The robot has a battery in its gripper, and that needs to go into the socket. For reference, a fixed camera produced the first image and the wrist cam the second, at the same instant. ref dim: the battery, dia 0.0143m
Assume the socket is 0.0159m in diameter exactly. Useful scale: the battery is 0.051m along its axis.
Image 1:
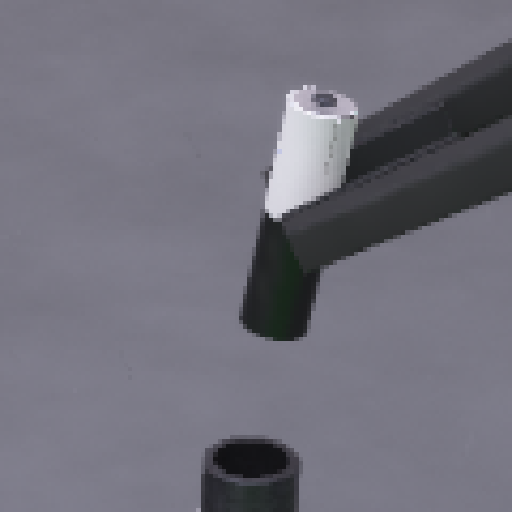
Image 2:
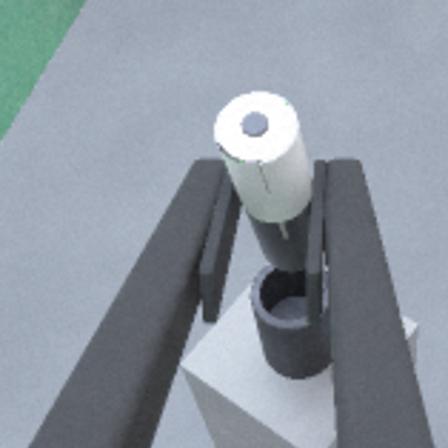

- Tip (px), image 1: (273,325)
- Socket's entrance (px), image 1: (251,459)
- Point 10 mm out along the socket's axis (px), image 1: (252,416)
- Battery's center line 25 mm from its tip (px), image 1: (298,216)
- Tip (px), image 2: (293,242)
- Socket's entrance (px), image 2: (291,291)
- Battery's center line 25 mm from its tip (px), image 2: (277,191)
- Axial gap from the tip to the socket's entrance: 29.1 mm
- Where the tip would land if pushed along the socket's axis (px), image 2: (303,305)
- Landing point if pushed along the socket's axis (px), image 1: (268,450)
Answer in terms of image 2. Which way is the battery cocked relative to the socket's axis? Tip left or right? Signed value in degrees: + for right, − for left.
4
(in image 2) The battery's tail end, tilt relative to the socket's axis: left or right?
Left
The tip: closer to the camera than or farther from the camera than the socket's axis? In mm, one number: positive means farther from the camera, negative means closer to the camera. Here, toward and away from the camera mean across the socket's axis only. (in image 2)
-4.5
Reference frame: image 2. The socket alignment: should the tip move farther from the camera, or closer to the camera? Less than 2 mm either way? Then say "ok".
Farther
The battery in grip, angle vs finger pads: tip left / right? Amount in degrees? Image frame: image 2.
4° right
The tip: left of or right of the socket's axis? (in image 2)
Right
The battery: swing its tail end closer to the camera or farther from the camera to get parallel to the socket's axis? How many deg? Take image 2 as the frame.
9° farther
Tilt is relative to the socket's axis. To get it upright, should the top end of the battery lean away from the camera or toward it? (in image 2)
away
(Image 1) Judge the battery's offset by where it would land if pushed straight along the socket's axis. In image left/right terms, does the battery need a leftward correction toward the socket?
Yes
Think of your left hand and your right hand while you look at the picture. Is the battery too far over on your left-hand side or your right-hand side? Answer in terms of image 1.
It's too far over on the right-hand side.
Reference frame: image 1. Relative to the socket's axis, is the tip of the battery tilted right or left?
Left
